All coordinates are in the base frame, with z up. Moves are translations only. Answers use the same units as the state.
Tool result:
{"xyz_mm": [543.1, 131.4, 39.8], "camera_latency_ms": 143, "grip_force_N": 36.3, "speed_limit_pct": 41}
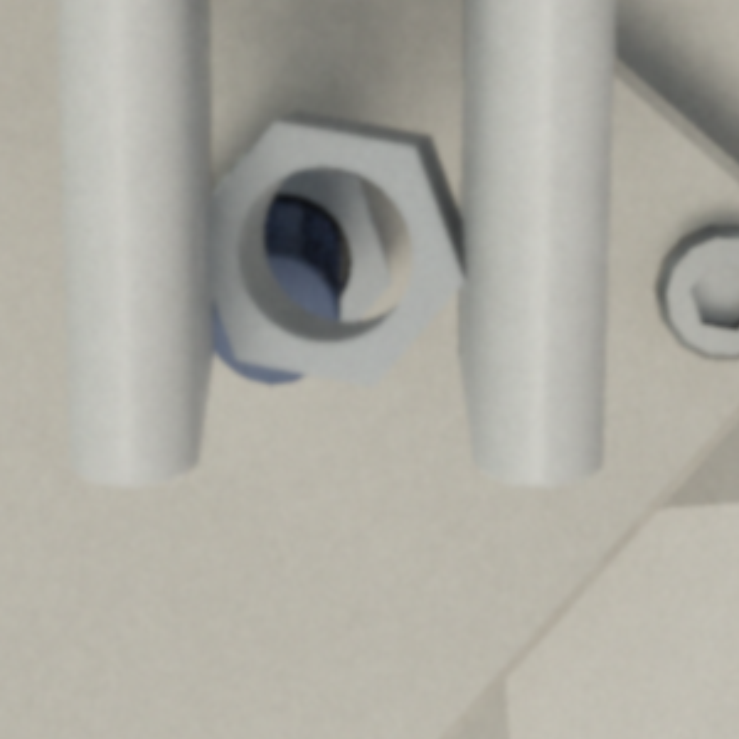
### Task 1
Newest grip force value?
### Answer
36.3 N
